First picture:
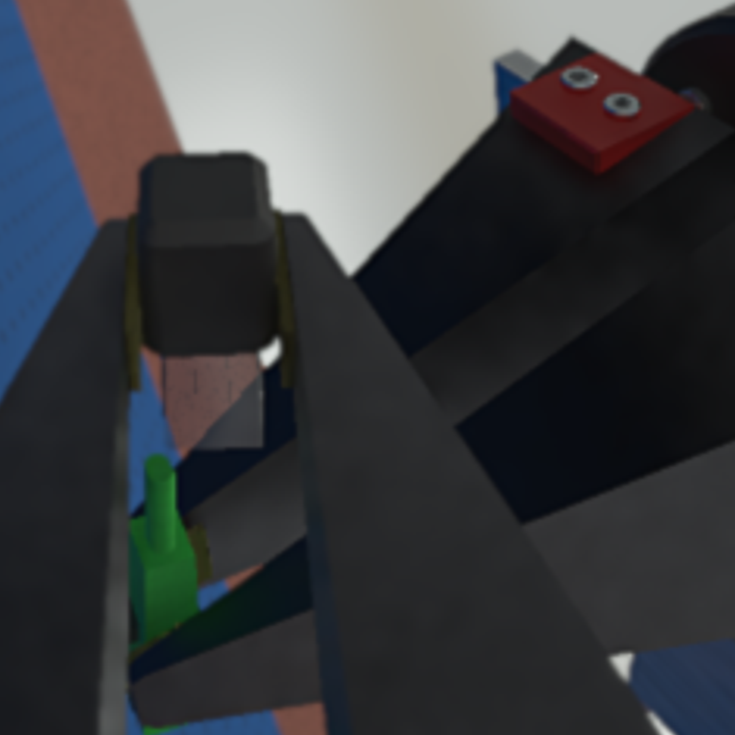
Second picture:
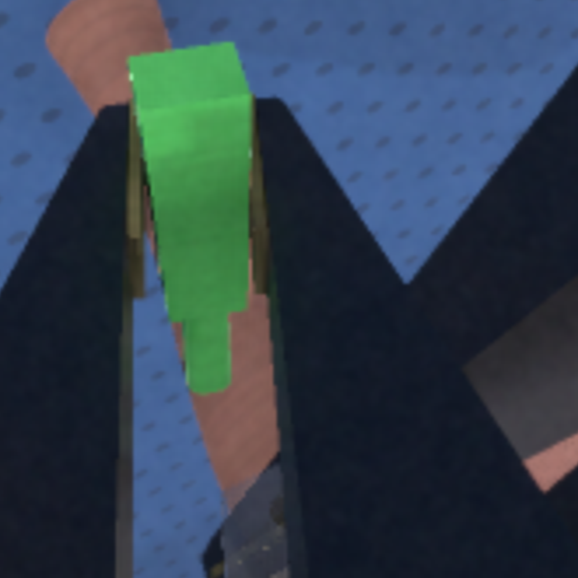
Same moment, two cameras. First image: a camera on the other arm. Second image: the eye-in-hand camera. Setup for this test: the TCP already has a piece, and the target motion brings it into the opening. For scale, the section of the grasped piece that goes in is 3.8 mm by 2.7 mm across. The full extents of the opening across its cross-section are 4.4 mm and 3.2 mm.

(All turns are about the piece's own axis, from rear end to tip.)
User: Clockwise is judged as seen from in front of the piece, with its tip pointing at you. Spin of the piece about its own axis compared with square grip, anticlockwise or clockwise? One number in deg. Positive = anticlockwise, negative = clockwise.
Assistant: -8
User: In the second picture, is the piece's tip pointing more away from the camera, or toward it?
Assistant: away
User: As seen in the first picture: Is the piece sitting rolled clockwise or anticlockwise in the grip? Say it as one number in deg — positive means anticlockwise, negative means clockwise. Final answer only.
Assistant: -8
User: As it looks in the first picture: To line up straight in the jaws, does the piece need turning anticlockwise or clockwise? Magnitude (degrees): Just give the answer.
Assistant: anticlockwise, 8 degrees
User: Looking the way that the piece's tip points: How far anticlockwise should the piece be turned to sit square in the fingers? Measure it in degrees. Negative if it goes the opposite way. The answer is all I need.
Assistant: -8
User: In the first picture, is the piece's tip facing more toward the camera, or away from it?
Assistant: toward
